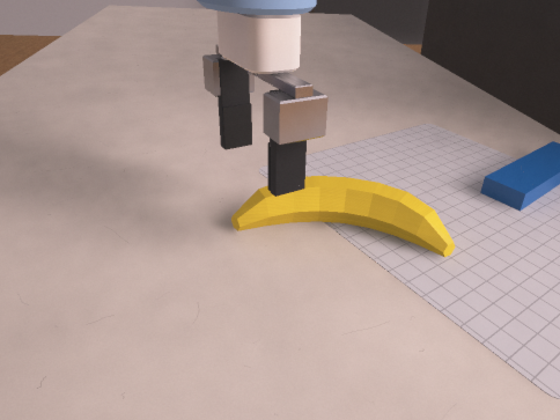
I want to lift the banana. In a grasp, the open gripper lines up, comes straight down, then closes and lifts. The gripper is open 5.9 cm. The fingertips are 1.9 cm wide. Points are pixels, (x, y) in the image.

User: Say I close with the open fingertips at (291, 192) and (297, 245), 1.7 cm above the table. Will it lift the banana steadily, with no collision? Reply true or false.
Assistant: false
